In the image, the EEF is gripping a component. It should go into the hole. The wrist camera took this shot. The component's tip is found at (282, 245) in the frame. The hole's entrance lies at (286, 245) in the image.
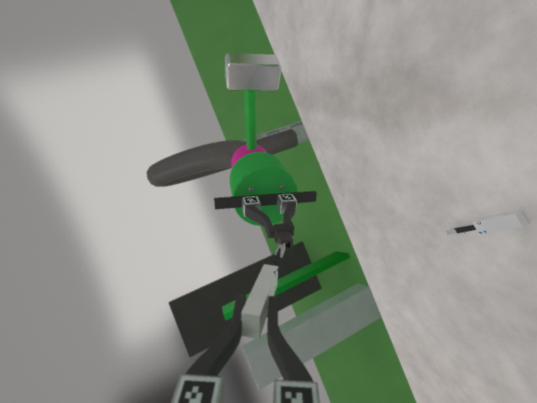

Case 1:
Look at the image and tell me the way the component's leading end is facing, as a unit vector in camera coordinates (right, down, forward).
[0.23, -0.29, 0.93]

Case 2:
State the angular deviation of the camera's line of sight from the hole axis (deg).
41°

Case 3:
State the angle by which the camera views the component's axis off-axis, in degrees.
29°

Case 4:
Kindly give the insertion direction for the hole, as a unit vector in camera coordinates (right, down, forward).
[-0.20, -0.46, 0.86]

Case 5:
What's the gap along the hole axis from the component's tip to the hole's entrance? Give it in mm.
1.4 mm

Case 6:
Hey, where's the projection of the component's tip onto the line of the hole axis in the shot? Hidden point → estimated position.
(287, 246)

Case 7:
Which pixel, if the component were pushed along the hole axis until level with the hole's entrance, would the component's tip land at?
(281, 244)

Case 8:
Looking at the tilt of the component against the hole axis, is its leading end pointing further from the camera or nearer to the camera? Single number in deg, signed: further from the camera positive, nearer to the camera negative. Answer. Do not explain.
19

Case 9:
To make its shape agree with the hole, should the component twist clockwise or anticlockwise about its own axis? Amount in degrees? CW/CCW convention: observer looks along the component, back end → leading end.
Hard to tell from this view: probably between 22° clockwise and 24° anticlockwise. A closer look or another angle would help.

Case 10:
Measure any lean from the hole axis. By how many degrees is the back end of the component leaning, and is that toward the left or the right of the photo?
19°, toward the left.

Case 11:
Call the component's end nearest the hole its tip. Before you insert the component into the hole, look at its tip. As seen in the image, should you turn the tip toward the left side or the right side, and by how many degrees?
The left side, 19 degrees

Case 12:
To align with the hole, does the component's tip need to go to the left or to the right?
Right

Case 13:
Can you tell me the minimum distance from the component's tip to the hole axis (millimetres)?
4.7 mm
